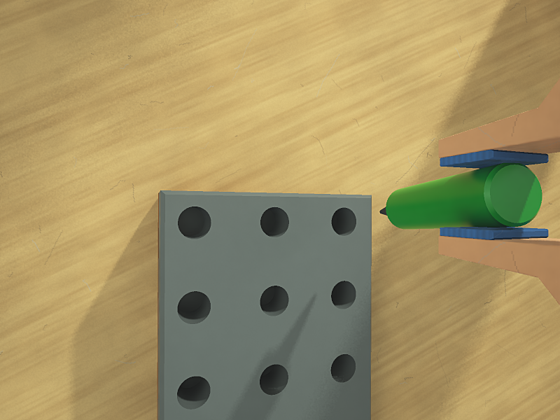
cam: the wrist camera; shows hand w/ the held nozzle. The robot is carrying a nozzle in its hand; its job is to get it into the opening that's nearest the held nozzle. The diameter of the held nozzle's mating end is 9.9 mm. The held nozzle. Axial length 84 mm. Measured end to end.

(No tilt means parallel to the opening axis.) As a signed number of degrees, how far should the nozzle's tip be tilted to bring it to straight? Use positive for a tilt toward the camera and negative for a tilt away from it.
+11°
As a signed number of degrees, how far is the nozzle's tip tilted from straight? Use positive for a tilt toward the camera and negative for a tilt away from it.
-11°
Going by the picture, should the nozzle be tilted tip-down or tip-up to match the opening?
tip-up
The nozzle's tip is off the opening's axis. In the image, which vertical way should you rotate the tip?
Up
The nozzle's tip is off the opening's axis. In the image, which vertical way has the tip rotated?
Down
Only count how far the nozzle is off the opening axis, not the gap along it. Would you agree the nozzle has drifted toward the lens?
No
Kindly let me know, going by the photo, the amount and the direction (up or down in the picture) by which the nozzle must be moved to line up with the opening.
Down, 5.8 mm
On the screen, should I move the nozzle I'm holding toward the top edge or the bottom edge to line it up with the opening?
bottom
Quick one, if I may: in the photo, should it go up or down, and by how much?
Down, 5.8 mm
